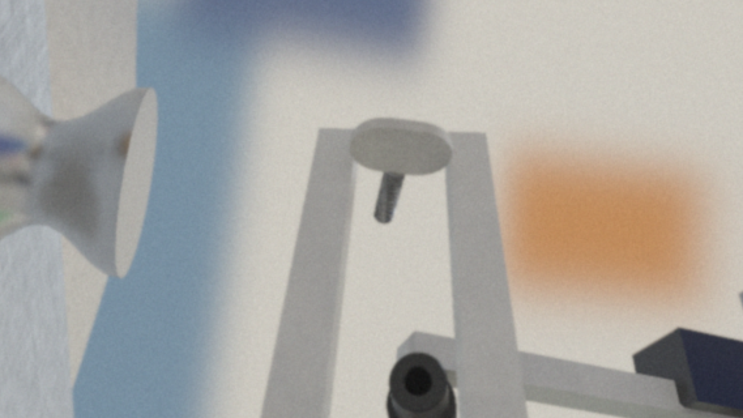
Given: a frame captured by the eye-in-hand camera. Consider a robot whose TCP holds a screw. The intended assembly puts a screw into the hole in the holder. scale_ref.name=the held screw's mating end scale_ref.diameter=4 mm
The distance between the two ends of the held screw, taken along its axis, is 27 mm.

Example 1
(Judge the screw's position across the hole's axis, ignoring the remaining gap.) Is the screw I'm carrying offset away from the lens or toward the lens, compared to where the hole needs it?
It's offset away from the lens.
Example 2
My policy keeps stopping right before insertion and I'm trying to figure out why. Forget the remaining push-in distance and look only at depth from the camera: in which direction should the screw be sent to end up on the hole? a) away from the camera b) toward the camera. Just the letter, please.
b
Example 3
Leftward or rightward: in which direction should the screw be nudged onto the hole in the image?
Rightward
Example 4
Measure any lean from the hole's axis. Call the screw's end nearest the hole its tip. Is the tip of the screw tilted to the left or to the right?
The tip is tilted to the left.
